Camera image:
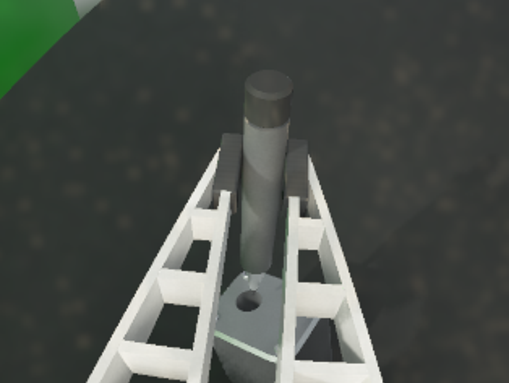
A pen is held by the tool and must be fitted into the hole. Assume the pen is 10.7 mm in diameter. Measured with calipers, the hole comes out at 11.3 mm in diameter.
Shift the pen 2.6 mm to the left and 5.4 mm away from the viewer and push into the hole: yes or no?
No. Swing the pen's upper end 9° to the left and 16° away from the viewer, pivoting on its lower end. Then make that move, and guide it straight in.
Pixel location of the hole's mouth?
(248, 300)
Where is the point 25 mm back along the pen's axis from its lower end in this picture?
(255, 262)
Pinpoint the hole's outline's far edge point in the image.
(245, 291)
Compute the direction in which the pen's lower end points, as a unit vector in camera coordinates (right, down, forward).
[-0.02, 0.66, 0.75]
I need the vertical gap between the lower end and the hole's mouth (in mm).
9.4
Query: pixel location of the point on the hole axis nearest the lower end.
(244, 286)
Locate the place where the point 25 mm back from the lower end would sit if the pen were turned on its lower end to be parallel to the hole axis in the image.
(240, 250)
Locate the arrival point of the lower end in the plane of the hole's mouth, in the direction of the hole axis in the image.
(257, 308)
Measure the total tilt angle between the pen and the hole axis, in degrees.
18
